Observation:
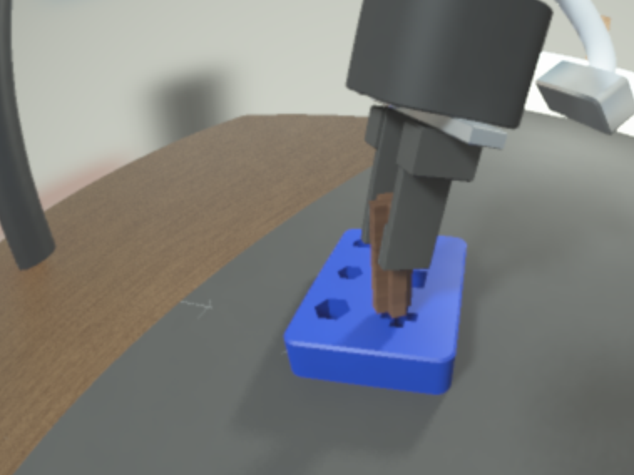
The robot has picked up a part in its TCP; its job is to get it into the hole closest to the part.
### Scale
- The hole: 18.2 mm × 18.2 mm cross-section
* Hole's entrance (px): [399, 315]
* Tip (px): [392, 306]
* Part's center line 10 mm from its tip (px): [392, 289]
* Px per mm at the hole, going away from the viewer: 1.3
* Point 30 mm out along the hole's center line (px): [399, 263]
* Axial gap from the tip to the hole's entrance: 5 mm
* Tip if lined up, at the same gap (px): [399, 307]
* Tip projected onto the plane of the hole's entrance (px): [392, 314]
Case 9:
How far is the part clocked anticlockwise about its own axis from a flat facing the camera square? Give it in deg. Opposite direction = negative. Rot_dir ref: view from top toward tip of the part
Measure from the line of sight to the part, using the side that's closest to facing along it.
21
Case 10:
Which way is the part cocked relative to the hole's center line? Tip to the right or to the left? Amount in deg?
0 deg
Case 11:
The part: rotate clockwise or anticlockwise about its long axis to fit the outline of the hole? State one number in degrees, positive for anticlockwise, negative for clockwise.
-32
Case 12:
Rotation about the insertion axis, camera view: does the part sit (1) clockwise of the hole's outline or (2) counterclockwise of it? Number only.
2
